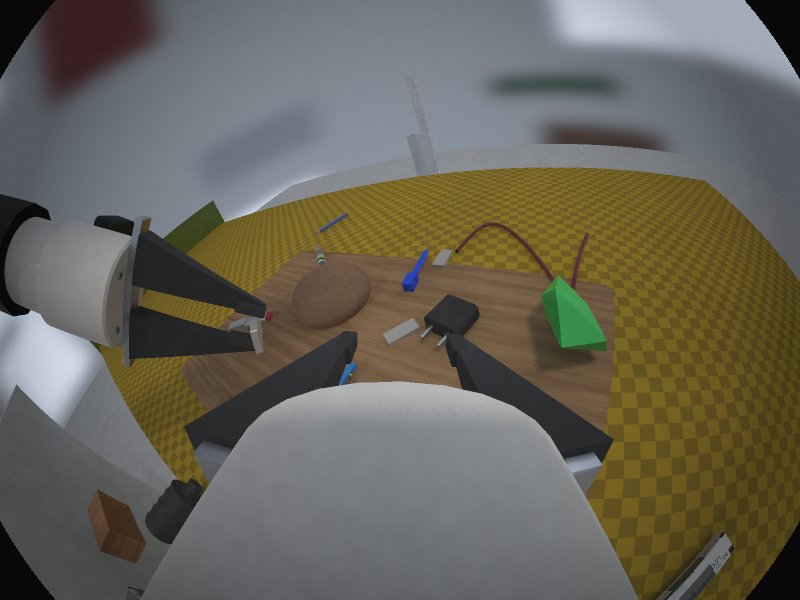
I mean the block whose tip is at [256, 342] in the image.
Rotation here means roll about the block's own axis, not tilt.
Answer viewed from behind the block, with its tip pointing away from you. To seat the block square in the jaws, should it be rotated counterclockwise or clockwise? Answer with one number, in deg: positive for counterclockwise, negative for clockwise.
26
